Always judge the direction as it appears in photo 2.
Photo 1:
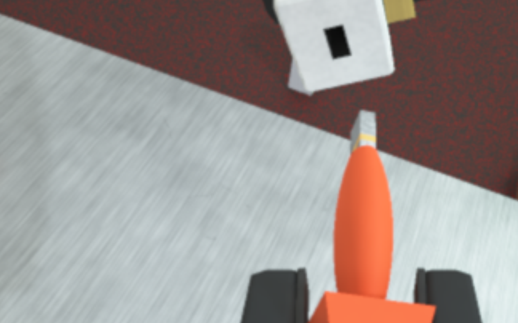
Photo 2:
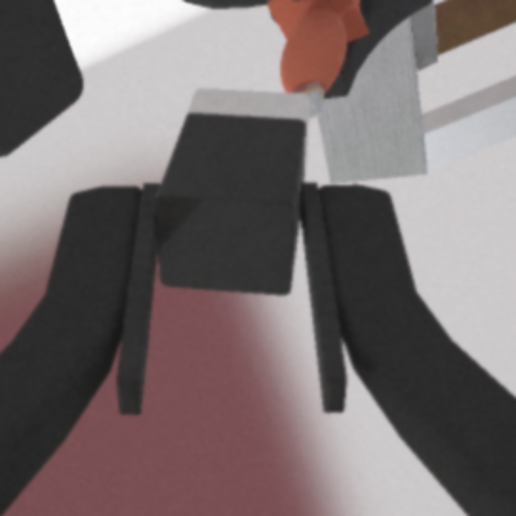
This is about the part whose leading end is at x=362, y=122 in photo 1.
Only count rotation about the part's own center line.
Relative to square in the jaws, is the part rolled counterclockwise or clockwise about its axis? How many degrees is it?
counterclockwise, 17°
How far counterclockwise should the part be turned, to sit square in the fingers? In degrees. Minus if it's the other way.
-17
